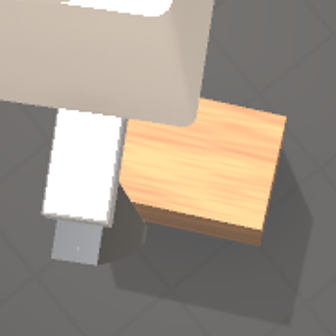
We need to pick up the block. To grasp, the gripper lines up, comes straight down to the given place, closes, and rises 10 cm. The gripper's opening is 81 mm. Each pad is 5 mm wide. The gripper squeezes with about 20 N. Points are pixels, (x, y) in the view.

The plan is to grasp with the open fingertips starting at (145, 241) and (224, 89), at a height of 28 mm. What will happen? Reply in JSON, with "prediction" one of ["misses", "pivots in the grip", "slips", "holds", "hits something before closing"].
{"prediction": "holds"}
